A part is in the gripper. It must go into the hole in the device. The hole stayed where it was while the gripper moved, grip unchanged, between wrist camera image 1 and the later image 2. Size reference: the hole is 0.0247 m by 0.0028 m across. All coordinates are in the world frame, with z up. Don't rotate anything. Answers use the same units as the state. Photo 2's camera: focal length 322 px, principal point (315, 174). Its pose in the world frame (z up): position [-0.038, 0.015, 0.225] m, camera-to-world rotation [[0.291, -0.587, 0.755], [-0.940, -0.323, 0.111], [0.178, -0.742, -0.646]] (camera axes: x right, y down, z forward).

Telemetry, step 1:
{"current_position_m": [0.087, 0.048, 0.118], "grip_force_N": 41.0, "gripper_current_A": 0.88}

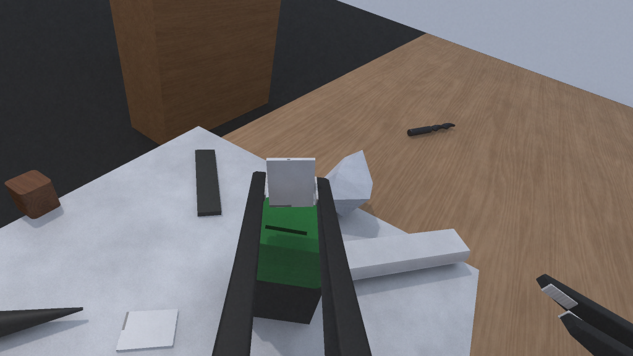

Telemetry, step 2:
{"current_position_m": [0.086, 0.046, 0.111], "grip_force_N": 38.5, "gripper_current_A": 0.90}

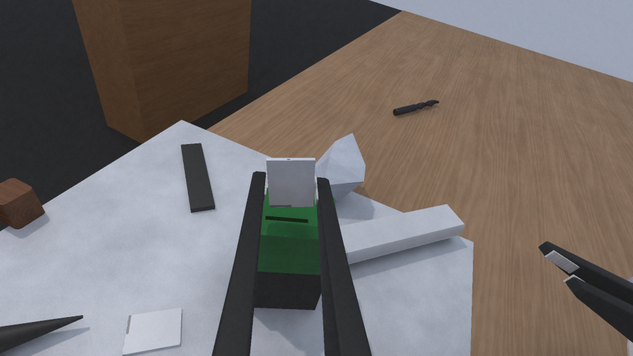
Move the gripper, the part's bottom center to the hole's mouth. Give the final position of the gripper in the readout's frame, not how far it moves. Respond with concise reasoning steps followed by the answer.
Now at [0.086, 0.046, 0.111]
Move by [0.000, 0.001, -0.012]
x: 0.086 + 0.000 = 0.086
y: 0.046 + 0.001 = 0.047
z: 0.111 - 0.012 = 0.099
So: [0.086, 0.047, 0.099]
